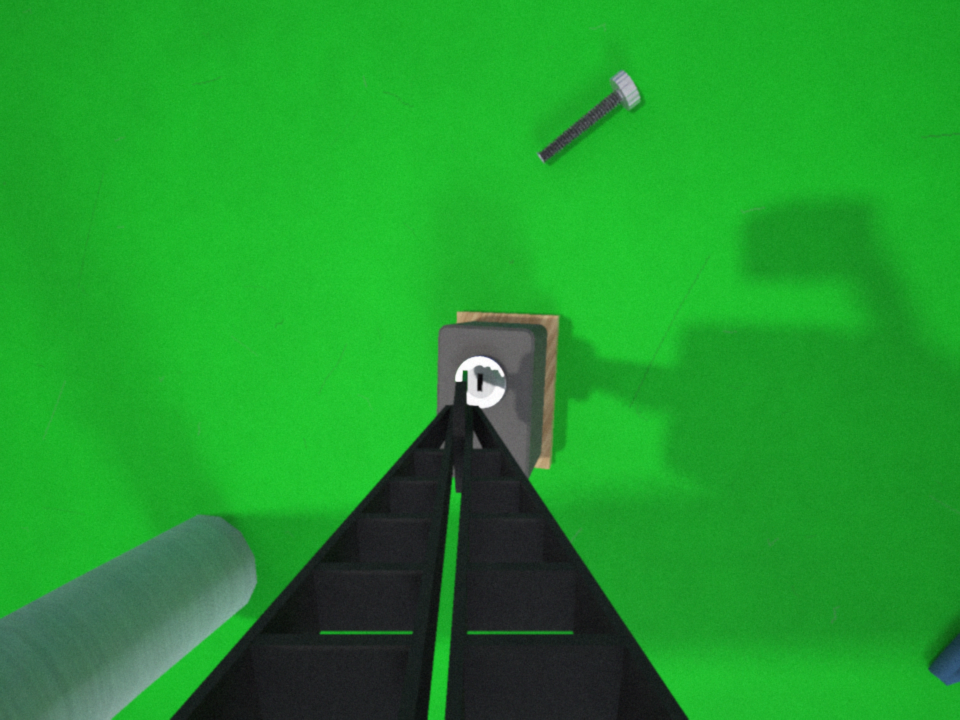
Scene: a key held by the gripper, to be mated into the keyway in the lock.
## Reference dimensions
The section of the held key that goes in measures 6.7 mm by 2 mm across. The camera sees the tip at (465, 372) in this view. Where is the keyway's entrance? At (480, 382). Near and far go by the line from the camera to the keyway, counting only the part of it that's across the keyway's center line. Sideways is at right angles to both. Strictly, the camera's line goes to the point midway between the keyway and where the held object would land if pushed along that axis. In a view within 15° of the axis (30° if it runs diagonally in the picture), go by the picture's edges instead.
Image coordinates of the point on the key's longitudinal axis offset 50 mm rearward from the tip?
(460, 444)
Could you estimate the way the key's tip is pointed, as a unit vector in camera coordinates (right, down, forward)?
[-0.01, -0.36, 0.93]
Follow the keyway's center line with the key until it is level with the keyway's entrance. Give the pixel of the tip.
(471, 369)
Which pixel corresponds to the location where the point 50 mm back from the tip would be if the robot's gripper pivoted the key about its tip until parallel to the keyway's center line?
(408, 399)
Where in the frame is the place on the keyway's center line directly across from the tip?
(474, 385)
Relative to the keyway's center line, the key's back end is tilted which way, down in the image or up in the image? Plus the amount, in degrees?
Down, 20.3°
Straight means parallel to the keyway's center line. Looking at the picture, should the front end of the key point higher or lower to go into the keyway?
lower
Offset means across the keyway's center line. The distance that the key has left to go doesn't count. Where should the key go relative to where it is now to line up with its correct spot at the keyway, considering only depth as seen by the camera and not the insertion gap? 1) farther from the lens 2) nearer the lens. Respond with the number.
2
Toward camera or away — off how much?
0.7 mm away from the camera.
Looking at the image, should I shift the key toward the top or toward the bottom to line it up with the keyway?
Shift it toward the bottom of the image.
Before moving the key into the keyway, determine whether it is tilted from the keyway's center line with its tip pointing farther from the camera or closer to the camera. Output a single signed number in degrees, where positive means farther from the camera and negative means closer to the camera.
7.0
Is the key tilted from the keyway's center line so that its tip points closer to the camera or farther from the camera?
Farther
